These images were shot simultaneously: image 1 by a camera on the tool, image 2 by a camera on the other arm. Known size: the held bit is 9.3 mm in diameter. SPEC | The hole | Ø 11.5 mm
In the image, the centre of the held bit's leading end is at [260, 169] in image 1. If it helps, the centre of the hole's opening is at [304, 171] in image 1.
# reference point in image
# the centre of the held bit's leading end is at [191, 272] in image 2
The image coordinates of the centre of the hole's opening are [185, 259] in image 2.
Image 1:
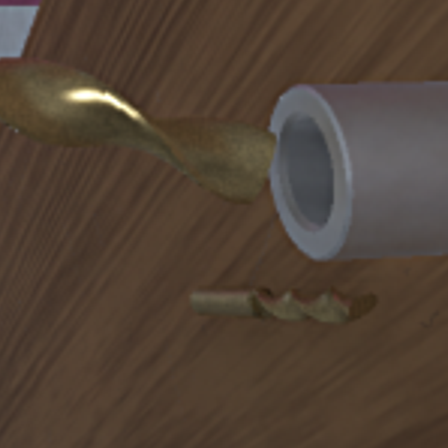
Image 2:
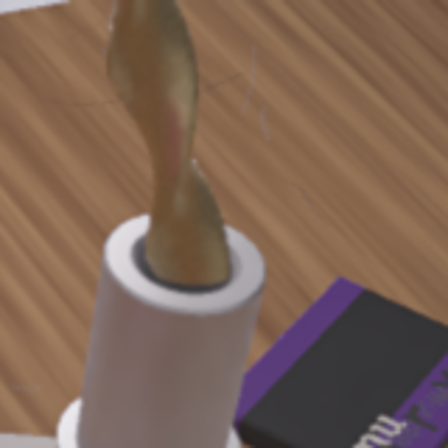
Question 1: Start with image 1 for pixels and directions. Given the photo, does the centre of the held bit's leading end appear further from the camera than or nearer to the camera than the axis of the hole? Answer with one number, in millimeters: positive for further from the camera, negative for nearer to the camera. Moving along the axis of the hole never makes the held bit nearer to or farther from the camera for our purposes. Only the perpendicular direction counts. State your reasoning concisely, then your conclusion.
Image 1: leading end at [260, 169], hole at [304, 171]
Image 2: leading end at [191, 272], hole at [185, 259]
Let g be the gap along the axis, d the offset away from image 1's camera, and s the offset downward in image 1
s ≈ -0.4 mm
In image 1 it looks 4.8 mm out along the axis: 0.89 g + 0.45 d = 4.8
In image 2 it looks -1.2 mm out along the axis: 0.81 g - 0.57 d + 0.13 s = -1.2
Solving: g = 2.5 mm, d = 5.6 mm
Answer: 5.6
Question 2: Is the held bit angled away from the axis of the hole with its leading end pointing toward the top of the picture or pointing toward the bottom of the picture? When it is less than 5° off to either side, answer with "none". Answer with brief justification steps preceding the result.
Leading end at [260, 169]
30 mm back along its center line: [18, 92]
If it were straight, that would be at [9, 178]
The difference has a component of 85.1 px toward the top of the picture
At about 9.08 px/mm, that's 85.1 / 9.08 = 9.4 mm
Its rear end leans asin(9.4 / 30) = 18° that way, so its leading end points toward the bottom of the picture
Answer: Down
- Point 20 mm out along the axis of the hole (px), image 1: [133, 177]
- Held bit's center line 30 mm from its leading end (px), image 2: [145, 38]
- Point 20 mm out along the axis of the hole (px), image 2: [215, 108]
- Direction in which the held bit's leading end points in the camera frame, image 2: [0.22, 0.65, 0.73]
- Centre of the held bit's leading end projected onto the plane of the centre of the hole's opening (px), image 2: [188, 290]
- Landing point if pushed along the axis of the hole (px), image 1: [281, 168]
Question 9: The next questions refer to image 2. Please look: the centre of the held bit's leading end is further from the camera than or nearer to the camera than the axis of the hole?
Nearer
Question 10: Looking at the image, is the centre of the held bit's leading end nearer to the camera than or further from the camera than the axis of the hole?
Nearer
